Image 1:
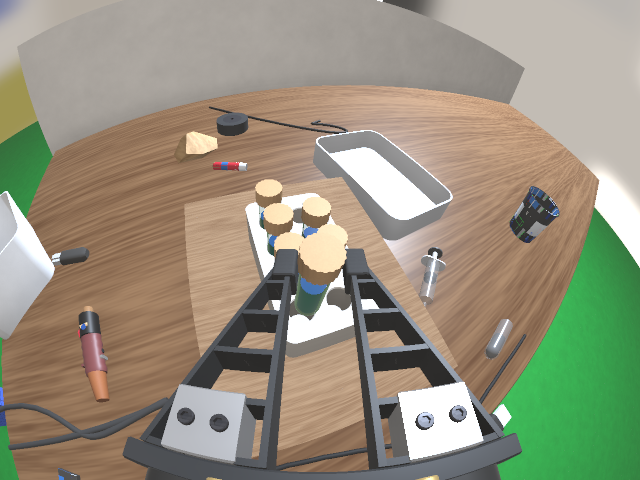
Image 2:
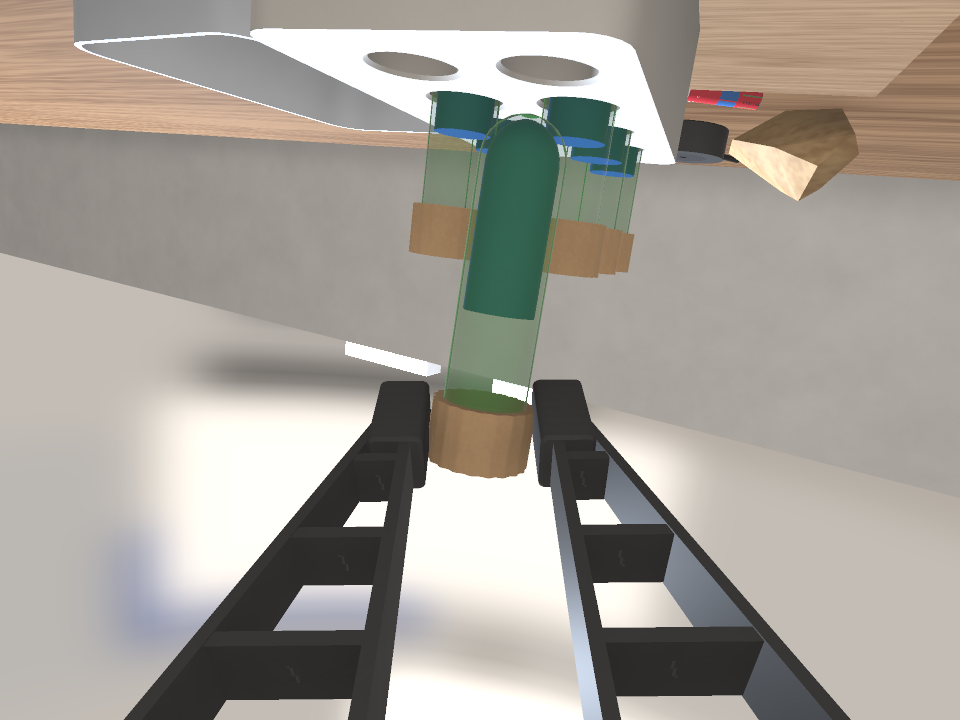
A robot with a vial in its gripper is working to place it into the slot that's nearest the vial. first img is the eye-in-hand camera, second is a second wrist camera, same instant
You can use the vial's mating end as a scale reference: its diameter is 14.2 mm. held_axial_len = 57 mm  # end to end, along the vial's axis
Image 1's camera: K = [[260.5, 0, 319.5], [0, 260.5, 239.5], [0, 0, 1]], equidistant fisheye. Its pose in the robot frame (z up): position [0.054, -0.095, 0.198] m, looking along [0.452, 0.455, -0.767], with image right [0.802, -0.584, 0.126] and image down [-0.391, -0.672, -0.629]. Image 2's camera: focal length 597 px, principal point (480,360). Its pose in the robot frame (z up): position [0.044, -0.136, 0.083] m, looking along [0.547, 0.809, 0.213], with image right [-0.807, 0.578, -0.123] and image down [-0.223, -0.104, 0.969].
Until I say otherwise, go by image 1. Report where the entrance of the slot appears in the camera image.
(301,310)
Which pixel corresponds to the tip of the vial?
(306,307)
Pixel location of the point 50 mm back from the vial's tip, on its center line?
(320,261)
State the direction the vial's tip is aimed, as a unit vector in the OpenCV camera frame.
[-0.15, 0.58, 0.80]
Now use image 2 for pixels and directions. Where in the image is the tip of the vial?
(529,115)
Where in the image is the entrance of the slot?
(548,72)
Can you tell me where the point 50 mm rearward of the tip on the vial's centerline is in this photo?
(482,418)
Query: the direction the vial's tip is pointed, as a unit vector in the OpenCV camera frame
[0.15, -0.98, -0.15]
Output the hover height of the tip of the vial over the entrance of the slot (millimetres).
7 mm
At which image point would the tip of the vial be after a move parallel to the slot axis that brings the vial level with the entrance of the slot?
(536,68)
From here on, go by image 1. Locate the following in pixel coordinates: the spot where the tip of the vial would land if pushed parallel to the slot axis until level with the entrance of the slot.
(305,312)
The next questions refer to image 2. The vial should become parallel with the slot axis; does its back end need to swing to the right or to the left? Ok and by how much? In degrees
Right, 1°
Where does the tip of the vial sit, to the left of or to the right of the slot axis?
Left
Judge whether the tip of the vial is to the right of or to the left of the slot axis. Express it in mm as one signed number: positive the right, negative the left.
-2
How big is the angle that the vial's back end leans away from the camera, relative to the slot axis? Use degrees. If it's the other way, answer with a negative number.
-4
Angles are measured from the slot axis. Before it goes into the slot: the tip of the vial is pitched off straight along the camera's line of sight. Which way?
Away from the lens
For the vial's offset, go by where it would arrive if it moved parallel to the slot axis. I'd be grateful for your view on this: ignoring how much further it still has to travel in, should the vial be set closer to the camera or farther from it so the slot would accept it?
farther
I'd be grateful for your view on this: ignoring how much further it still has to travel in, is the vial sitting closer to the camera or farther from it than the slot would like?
closer
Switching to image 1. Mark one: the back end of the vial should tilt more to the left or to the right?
left
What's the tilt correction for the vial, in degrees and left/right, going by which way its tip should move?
2° right
